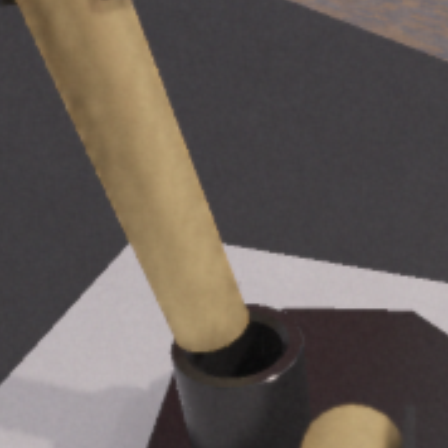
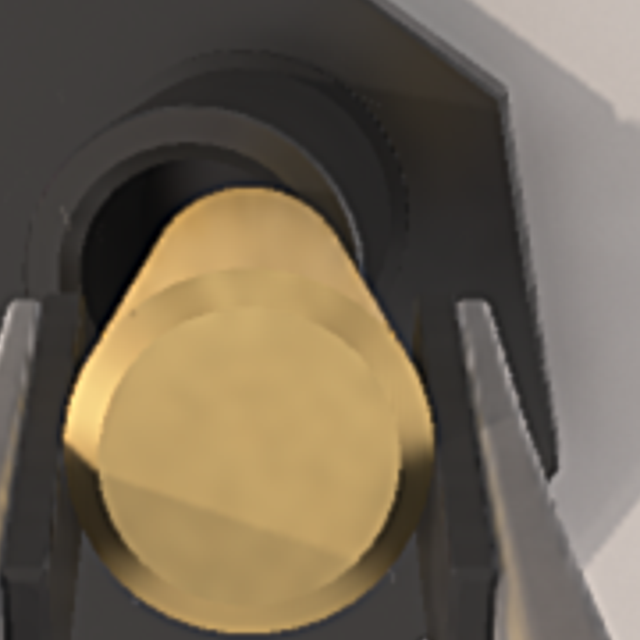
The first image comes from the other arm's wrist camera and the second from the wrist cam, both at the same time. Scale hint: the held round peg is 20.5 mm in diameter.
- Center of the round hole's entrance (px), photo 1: [237, 343]
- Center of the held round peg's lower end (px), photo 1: [213, 329]
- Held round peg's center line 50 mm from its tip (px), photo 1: [146, 171]
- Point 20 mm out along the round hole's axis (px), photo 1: [227, 282]
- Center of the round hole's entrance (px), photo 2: [191, 278]
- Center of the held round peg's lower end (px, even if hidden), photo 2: [248, 288]
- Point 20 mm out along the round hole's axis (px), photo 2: [159, 317]
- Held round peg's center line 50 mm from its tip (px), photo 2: [248, 340]
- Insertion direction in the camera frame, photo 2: [0.13, -0.21, 0.97]
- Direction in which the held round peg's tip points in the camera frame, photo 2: [0.00, -0.11, 0.99]
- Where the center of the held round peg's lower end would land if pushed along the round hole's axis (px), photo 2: [253, 282]
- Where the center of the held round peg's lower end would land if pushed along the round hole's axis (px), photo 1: [215, 339]
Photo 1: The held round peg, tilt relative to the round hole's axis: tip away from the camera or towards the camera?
Away
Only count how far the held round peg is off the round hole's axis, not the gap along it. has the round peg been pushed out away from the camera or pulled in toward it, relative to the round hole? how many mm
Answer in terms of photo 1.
pushed out away from the camera, 3 mm
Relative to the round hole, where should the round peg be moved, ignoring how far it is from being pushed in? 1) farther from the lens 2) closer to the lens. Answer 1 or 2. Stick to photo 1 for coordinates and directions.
2
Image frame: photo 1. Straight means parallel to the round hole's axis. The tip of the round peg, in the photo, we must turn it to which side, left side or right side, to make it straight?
left
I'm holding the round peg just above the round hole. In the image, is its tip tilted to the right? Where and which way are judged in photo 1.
Yes
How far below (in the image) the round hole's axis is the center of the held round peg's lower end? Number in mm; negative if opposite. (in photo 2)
0
